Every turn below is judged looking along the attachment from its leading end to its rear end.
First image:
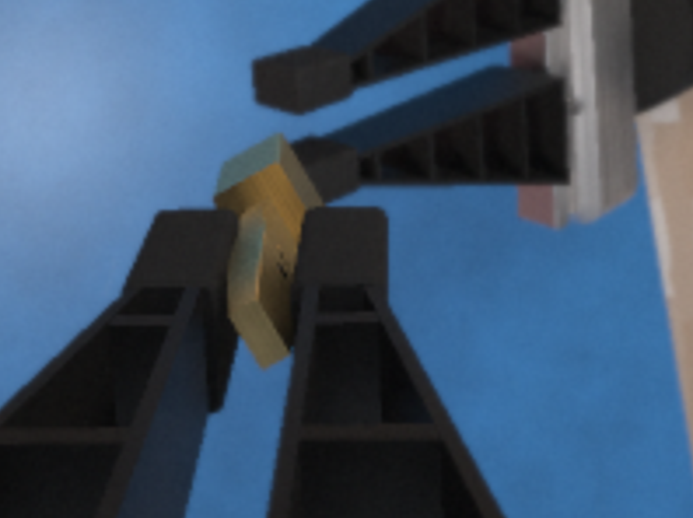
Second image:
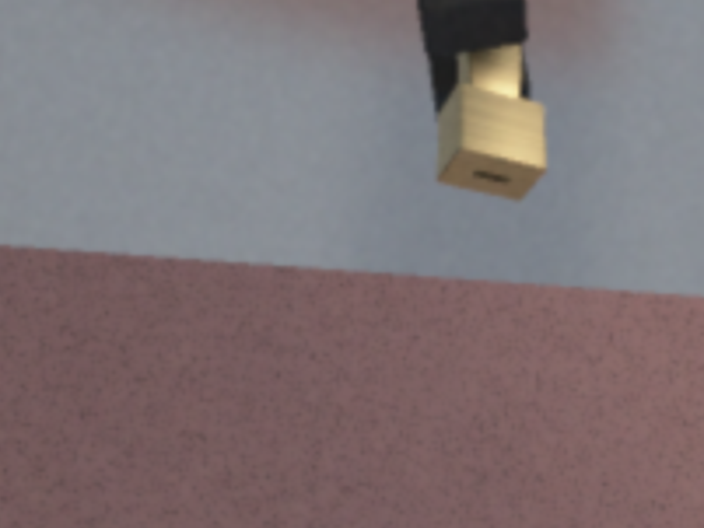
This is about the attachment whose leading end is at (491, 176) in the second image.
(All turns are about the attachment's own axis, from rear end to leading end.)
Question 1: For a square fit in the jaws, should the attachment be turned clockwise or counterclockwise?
counterclockwise
